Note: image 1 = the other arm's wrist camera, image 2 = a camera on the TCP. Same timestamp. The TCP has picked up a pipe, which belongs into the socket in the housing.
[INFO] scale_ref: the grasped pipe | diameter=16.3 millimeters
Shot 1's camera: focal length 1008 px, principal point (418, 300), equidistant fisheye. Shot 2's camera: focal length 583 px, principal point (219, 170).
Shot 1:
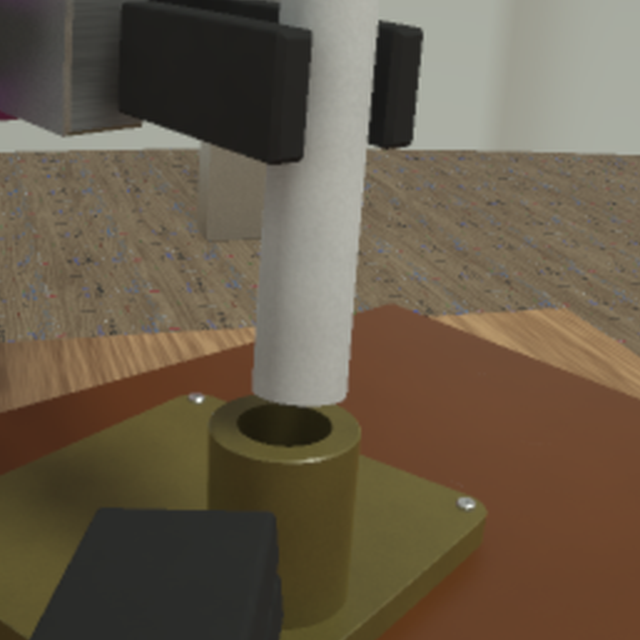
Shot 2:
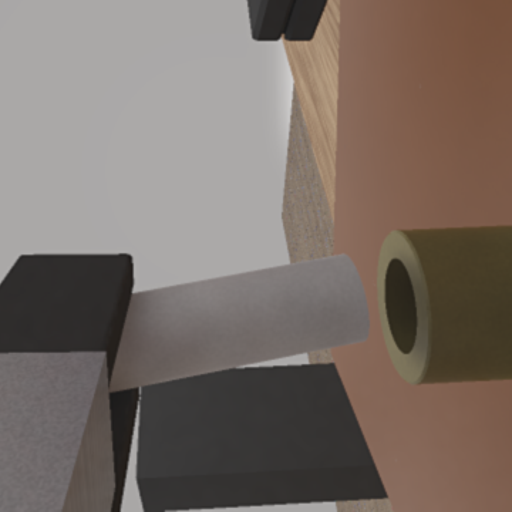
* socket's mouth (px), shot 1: (284, 424)
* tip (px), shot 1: (299, 391)
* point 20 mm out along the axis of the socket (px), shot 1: (290, 318)
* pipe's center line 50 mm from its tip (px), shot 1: (321, 97)
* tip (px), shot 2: (352, 297)
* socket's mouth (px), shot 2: (399, 305)
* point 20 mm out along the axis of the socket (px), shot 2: (290, 310)
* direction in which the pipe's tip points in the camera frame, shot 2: [0.98, -0.16, 0.10]
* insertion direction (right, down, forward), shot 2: [1.00, -0.04, 0.04]
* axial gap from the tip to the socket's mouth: 7.7 mm
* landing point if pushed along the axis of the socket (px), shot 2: (393, 295)
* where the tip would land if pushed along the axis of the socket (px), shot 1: (297, 431)

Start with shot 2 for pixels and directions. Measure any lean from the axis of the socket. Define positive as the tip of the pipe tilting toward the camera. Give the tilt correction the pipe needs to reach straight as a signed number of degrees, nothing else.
2

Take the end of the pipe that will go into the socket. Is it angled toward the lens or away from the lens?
Away from the lens

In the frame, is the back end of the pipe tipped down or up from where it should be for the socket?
down

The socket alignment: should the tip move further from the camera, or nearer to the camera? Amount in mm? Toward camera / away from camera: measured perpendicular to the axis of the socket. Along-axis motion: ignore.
nearer, 3.0 mm

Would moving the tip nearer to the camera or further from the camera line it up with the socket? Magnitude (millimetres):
nearer, 3.0 mm

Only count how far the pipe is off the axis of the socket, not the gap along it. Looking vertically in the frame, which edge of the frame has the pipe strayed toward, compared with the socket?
The top edge

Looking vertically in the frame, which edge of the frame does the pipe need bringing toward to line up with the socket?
The bottom edge

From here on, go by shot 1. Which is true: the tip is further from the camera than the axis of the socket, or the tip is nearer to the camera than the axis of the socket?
nearer
